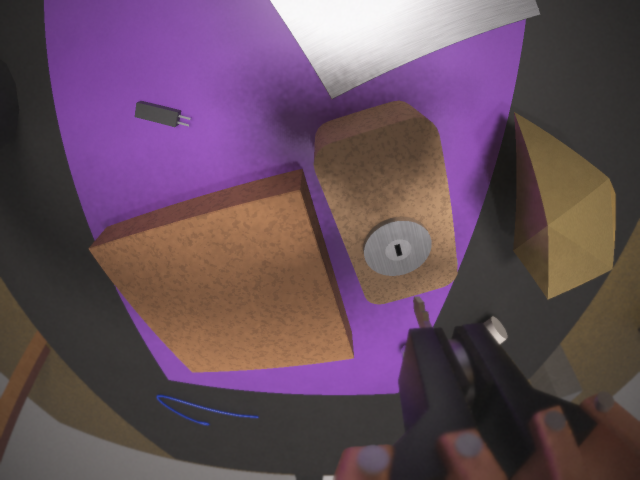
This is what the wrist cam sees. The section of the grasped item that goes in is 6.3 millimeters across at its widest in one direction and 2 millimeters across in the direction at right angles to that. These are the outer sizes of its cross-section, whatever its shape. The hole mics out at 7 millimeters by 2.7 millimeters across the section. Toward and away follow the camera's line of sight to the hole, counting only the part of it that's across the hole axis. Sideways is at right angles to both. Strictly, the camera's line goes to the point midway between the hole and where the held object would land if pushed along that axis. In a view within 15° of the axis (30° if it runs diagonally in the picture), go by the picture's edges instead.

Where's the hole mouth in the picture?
[398, 250]

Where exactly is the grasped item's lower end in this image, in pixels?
[416, 298]

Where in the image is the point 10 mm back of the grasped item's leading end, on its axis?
[423, 317]

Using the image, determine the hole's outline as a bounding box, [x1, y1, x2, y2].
[394, 243, 402, 256]

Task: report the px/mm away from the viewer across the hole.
1.7

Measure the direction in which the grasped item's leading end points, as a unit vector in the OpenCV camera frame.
[0.03, -0.43, 0.90]

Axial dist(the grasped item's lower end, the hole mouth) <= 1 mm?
no

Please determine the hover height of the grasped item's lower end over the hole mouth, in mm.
39

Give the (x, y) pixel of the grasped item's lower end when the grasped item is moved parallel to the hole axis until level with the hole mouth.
[395, 232]

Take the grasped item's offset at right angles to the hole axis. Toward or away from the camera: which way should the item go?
Away from the camera

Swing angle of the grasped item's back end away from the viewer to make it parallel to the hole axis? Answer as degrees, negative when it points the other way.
10.5

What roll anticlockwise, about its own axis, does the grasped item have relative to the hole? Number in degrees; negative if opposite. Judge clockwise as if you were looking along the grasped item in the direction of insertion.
-20.1

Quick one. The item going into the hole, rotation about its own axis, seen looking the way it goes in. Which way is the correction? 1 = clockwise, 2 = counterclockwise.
2
